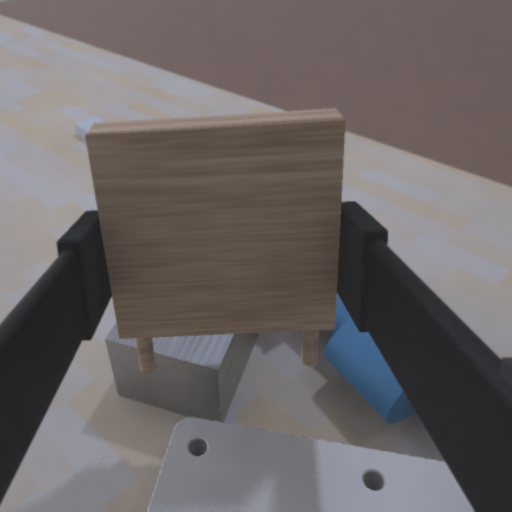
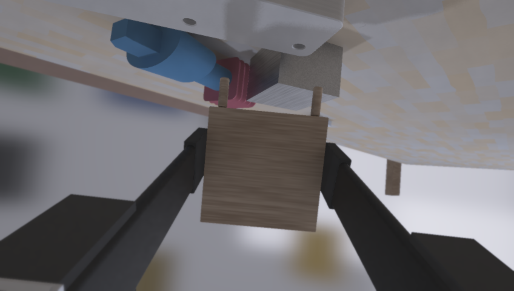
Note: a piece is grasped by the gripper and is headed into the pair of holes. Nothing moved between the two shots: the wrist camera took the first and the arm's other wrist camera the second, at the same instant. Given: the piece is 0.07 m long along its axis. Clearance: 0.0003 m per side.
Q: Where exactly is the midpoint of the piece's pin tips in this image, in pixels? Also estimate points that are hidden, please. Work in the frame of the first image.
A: (228, 366)

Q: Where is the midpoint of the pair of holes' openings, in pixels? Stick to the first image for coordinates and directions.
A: (282, 462)

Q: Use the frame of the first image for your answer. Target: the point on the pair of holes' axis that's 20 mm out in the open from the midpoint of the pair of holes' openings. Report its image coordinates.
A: (285, 415)

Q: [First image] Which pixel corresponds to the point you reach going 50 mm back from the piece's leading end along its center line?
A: (218, 203)

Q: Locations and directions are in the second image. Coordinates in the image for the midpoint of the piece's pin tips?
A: (271, 82)

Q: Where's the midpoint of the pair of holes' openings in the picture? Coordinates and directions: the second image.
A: (246, 35)

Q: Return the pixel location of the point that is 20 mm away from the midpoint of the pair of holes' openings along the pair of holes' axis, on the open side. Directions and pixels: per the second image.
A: (241, 83)

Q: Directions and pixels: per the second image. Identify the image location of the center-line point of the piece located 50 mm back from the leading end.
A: (261, 184)

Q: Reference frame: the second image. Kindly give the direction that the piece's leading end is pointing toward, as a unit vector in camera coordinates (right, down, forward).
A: [0.09, -0.99, -0.08]

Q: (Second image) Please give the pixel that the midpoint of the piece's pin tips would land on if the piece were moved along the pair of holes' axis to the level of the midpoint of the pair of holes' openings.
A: (273, 60)

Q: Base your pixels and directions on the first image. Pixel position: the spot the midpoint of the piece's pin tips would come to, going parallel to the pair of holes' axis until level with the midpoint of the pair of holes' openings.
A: (229, 390)

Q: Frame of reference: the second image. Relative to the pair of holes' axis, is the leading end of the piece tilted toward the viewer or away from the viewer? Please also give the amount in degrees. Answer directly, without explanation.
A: toward, 9.6 deg

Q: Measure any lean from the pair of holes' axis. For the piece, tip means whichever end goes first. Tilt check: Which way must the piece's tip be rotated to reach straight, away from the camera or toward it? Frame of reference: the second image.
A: The tip must be rotated 9.6° away from the camera.

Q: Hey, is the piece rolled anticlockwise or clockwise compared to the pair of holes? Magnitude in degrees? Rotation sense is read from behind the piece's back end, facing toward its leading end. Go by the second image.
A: anticlockwise, 13.5 deg

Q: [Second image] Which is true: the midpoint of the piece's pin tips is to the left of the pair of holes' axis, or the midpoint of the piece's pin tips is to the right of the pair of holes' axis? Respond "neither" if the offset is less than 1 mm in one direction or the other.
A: right

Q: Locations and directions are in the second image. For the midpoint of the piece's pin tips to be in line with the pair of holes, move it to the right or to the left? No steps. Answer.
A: left

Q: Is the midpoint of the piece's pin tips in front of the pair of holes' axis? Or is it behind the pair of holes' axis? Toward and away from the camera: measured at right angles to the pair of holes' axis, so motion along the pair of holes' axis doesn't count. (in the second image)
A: behind

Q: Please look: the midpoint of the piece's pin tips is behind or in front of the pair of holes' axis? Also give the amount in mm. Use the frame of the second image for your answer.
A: behind, 22.9 mm

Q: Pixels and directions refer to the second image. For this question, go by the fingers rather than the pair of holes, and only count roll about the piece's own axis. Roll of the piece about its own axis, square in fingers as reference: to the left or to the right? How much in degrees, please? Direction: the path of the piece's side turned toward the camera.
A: right, 0.1 deg

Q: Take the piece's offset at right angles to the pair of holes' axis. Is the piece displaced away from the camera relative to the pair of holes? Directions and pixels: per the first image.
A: Yes

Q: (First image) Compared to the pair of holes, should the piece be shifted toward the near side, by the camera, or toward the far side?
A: Toward the near side, 22.0 mm.

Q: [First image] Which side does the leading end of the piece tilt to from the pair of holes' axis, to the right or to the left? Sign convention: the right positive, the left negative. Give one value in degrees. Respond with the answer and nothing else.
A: 1.2
